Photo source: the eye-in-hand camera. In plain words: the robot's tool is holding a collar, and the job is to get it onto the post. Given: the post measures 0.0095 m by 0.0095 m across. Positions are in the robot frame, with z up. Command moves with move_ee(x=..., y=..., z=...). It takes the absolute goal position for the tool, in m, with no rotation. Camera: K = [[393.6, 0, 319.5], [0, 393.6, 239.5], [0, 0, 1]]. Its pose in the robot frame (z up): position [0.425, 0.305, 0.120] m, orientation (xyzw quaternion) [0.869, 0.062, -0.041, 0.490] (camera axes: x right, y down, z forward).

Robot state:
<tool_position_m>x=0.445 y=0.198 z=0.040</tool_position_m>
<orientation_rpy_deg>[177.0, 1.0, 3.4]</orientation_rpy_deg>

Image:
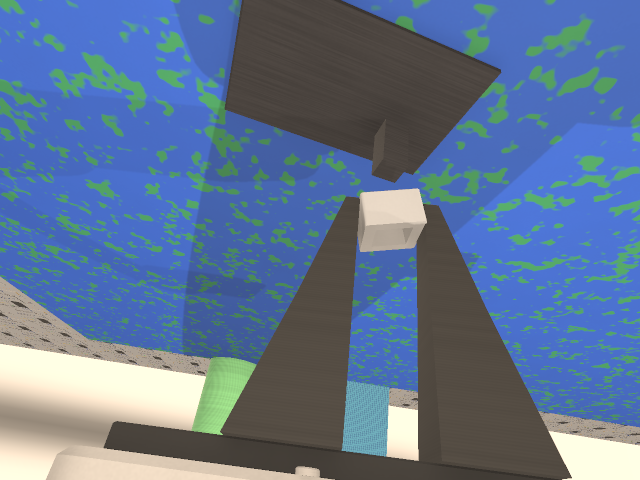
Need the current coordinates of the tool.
x=0.445 y=0.198 z=0.040
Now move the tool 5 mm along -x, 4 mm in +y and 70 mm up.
move_ee(x=0.440, y=0.202, z=0.110)
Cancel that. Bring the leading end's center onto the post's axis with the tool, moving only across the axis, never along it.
move_ee(x=0.445, y=0.199, z=0.040)
